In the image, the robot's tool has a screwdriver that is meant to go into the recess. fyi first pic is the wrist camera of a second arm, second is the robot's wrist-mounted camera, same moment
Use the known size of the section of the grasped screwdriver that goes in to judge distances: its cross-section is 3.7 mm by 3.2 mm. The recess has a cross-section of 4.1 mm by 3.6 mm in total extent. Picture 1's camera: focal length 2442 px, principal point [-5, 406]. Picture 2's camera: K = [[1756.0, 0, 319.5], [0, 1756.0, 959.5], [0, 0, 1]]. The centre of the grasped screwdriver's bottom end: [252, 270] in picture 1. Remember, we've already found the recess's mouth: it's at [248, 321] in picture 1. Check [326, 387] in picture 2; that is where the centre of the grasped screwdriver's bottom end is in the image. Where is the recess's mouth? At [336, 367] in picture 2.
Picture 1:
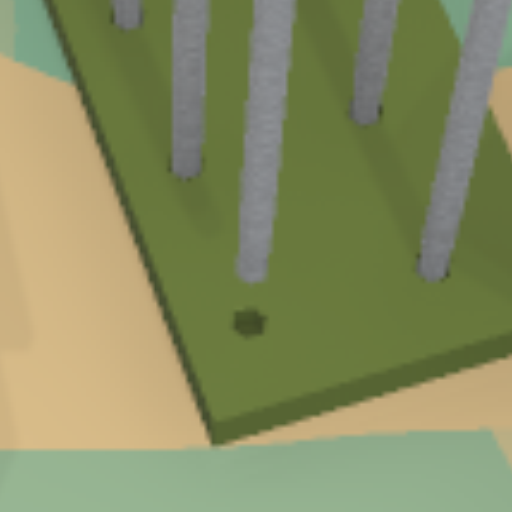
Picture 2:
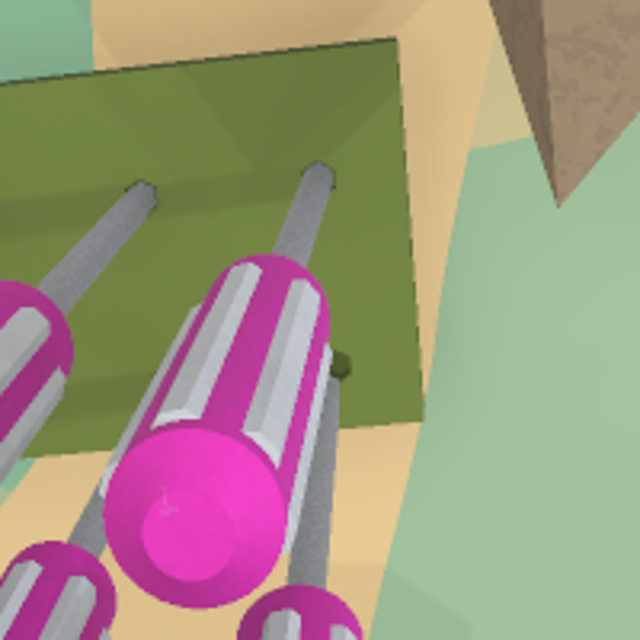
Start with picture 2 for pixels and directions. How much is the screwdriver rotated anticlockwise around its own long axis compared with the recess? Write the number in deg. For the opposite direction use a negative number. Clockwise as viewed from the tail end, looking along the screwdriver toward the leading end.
-1.5
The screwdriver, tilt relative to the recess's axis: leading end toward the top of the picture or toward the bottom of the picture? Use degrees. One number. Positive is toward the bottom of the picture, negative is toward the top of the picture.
-0.4
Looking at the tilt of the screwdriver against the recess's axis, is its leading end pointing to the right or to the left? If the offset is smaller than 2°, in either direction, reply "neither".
neither
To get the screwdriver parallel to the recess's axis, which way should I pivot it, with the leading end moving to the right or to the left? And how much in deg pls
right, 1.4°
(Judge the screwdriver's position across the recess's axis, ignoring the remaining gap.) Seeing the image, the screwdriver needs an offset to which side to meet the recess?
The right
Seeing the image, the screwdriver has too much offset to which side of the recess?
The left
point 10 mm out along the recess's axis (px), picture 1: [252, 282]
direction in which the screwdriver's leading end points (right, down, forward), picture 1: [0.06, 0.39, 0.92]
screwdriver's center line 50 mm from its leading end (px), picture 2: [313, 511]
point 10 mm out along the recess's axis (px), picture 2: [332, 385]
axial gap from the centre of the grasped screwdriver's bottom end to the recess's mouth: 12 mm
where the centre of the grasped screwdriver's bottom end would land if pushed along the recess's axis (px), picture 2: [330, 366]
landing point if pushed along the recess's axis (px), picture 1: [248, 315]
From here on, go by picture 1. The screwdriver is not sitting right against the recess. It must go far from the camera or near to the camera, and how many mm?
Near to the camera, by 1 mm.
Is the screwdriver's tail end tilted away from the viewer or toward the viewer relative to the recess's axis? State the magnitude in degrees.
toward, 1.4°
